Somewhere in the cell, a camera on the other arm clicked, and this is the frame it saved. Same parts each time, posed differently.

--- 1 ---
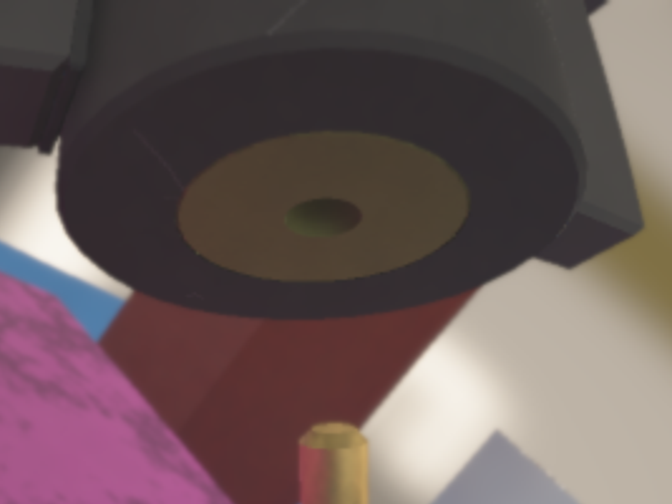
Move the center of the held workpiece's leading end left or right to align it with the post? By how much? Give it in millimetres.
right, 0.5 mm

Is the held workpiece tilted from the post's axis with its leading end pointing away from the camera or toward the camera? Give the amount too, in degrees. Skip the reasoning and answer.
toward, 29 degrees

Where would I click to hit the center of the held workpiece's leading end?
(323, 218)

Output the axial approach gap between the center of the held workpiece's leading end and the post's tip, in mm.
17.2 mm

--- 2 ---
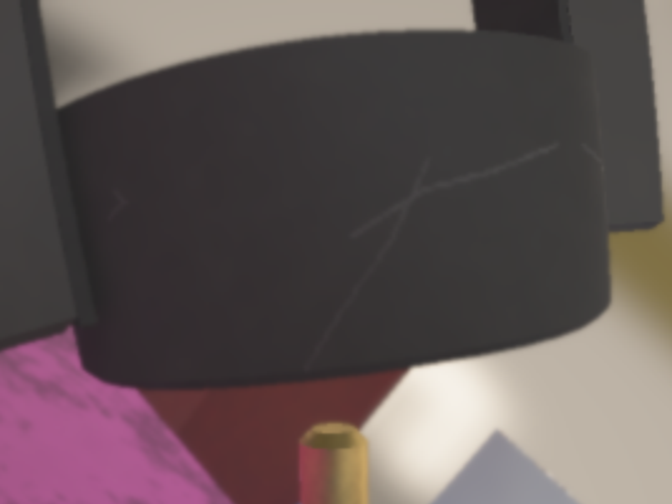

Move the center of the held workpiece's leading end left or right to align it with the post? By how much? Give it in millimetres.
left, 1.0 mm

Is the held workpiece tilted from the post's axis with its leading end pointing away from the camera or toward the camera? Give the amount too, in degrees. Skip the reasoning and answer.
away, 4 degrees

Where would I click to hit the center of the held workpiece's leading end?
(344, 320)

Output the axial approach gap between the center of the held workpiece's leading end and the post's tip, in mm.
9.1 mm

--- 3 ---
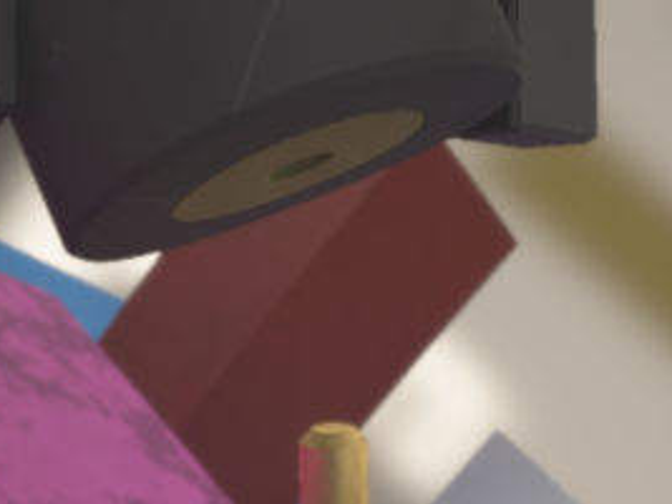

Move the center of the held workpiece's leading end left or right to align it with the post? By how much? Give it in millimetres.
right, 2.3 mm

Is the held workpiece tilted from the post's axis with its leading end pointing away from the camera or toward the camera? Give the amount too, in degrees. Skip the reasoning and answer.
toward, 6 degrees

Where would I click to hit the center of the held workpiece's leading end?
(299, 167)

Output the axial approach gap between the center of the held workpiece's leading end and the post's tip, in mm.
21.8 mm

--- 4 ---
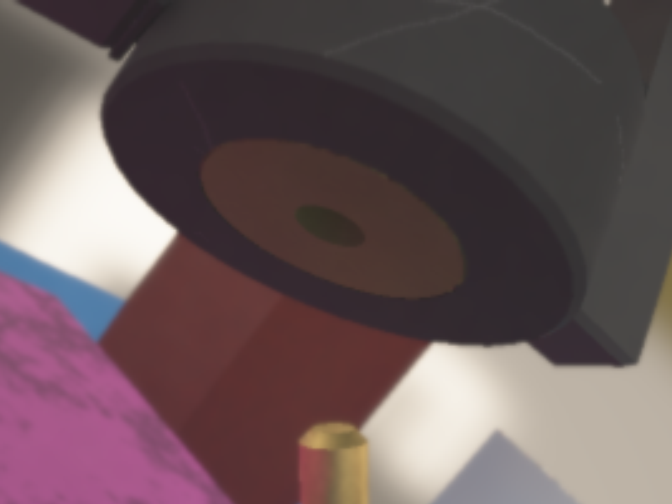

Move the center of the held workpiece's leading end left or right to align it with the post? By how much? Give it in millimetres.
0.0 mm

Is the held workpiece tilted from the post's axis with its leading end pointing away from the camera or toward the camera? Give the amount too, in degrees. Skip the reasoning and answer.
toward, 26 degrees

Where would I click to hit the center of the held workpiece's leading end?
(329, 226)

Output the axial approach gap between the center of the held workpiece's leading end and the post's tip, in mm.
16.5 mm

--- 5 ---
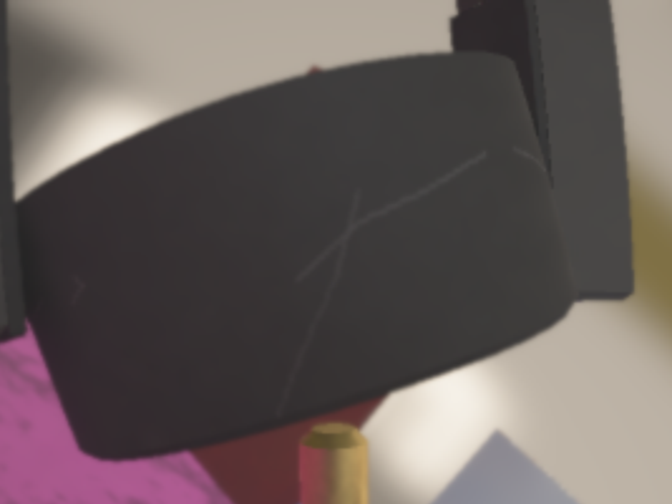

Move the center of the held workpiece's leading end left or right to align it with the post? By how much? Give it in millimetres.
right, 0.5 mm

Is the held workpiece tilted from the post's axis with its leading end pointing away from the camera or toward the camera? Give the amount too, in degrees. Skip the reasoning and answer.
away, 1 degree

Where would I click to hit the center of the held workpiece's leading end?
(325, 363)

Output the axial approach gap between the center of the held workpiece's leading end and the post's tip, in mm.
5.6 mm

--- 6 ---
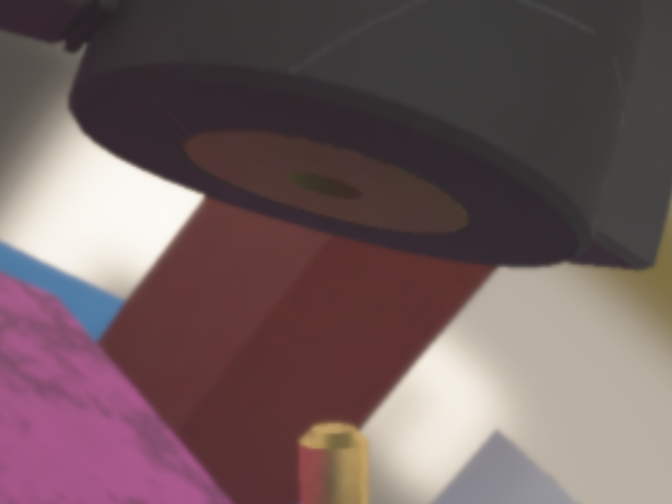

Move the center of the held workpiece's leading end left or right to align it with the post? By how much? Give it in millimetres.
right, 0.3 mm

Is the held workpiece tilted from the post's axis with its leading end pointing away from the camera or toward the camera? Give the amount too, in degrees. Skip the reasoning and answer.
toward, 10 degrees

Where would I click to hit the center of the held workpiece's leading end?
(324, 186)

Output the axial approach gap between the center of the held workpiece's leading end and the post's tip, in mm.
19.7 mm

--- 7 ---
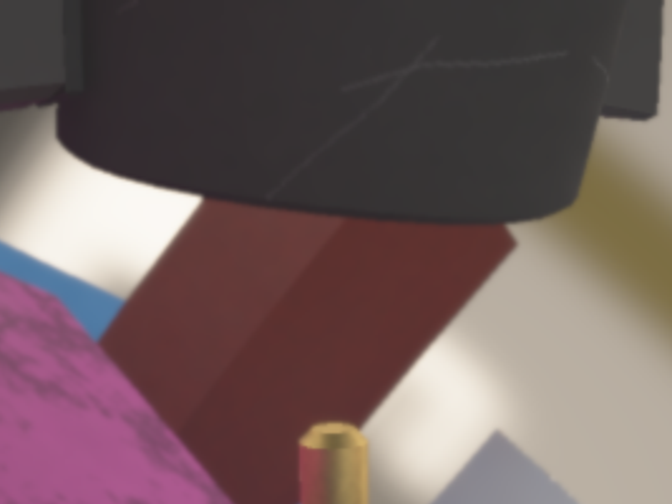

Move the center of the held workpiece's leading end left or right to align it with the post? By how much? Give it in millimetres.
right, 0.7 mm

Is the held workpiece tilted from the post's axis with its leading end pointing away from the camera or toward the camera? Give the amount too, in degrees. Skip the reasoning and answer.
away, 20 degrees

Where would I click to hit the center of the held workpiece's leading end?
(319, 144)

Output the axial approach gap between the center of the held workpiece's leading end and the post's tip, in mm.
23.4 mm

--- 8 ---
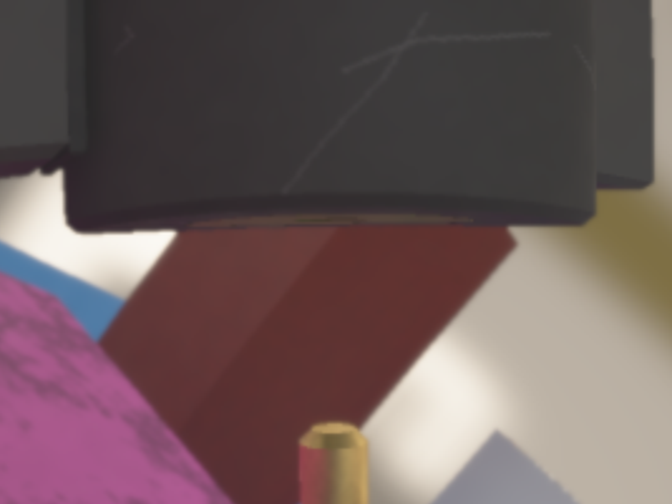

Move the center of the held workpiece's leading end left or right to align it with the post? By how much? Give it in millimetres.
0.0 mm

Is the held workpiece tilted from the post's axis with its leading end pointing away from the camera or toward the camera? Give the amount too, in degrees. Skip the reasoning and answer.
0 degrees

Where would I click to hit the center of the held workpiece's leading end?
(329, 219)

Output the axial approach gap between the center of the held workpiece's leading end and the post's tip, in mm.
17.1 mm
